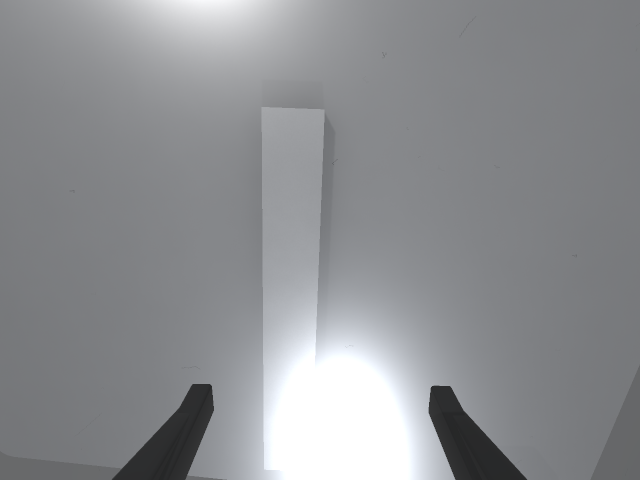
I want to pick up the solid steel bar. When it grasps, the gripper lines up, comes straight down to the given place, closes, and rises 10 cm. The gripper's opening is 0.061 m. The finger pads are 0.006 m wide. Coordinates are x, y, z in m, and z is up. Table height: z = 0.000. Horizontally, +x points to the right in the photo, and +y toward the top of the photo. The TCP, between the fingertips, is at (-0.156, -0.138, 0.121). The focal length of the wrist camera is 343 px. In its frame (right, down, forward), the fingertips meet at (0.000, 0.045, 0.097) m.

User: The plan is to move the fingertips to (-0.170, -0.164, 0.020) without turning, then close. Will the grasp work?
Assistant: No.

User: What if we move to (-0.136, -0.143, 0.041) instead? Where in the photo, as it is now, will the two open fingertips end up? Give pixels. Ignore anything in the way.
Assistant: (302, 295) and (421, 295)

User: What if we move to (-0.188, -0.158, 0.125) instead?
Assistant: (105, 465) and (315, 467)

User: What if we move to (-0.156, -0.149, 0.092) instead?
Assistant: (239, 367) and (403, 368)
